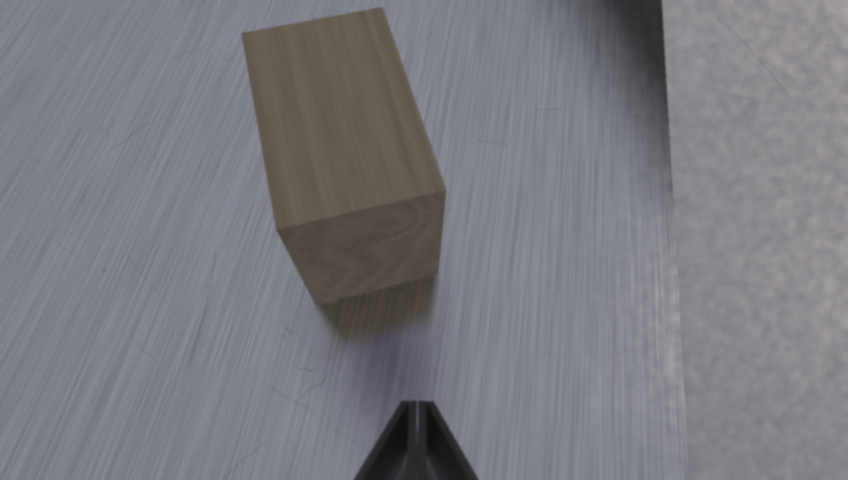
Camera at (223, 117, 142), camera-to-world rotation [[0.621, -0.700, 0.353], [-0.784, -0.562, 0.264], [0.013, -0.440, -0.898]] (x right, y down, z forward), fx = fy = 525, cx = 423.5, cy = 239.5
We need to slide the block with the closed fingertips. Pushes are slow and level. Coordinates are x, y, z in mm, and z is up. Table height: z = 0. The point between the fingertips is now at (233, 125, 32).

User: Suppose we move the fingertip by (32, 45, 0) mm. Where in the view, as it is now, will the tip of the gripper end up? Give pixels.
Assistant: (354, 197)

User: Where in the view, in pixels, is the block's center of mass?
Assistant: (347, 163)

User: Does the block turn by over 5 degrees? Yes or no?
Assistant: No
